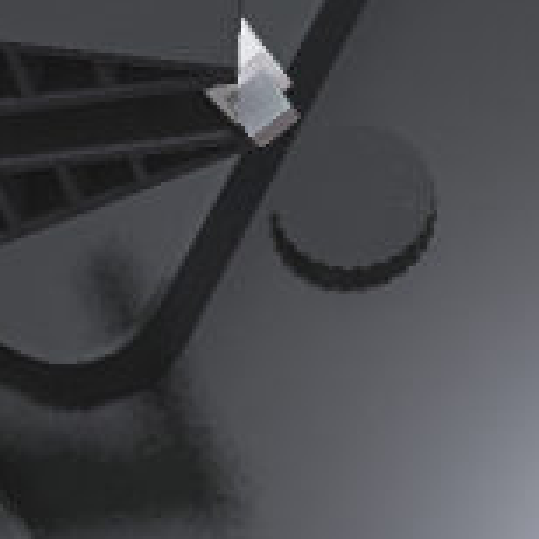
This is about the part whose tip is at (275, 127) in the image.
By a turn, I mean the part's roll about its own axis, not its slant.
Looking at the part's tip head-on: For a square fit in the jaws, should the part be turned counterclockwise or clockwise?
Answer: Clockwise
